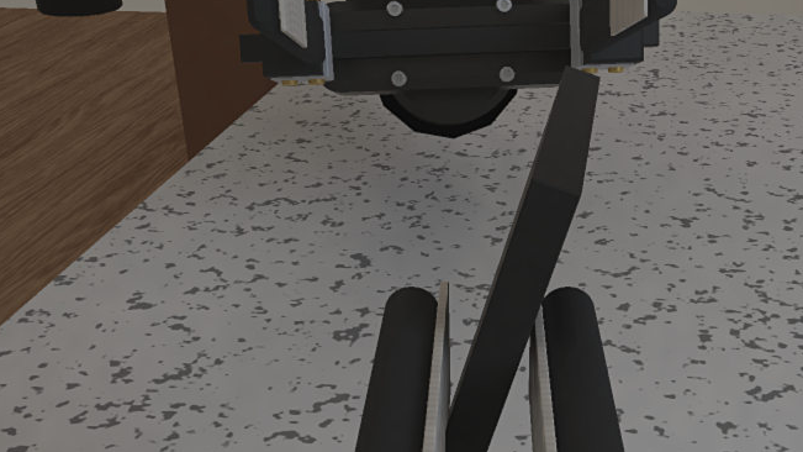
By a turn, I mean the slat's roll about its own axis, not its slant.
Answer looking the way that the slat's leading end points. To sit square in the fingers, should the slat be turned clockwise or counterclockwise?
Counterclockwise

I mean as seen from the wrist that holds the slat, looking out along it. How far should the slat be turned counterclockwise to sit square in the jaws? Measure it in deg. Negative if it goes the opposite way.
17

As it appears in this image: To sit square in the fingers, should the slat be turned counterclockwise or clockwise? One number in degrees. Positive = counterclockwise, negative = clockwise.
17

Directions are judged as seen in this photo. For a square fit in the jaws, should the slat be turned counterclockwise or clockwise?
Counterclockwise
